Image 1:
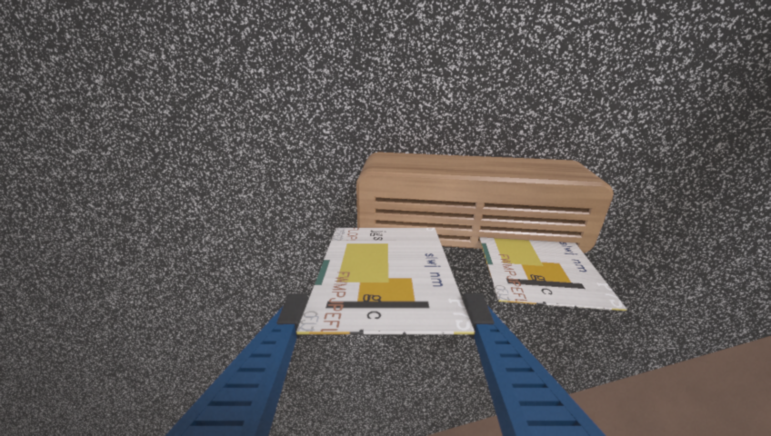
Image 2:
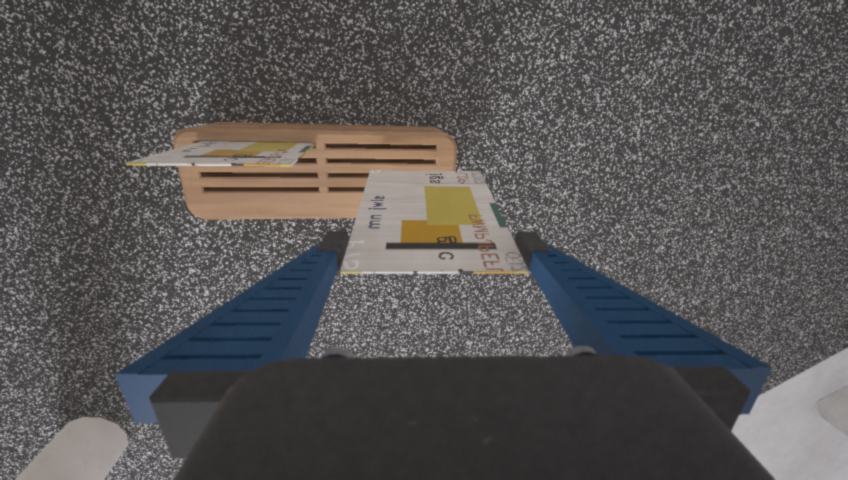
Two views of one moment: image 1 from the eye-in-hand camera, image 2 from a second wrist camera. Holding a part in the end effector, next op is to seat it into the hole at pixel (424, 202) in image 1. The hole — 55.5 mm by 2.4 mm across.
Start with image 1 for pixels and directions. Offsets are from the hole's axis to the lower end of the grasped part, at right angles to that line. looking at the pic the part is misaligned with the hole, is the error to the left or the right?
to the left

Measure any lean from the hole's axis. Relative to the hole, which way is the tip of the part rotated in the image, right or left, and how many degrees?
Left, 5 degrees

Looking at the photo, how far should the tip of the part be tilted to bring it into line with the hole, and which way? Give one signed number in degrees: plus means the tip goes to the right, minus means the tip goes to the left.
5°

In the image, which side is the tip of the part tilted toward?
Left

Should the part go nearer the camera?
Yes

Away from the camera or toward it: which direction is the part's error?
Away from the camera.

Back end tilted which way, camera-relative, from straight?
Toward the camera.

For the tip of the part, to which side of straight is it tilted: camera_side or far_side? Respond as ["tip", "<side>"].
["tip", "far_side"]

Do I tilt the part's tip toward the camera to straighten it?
Yes.
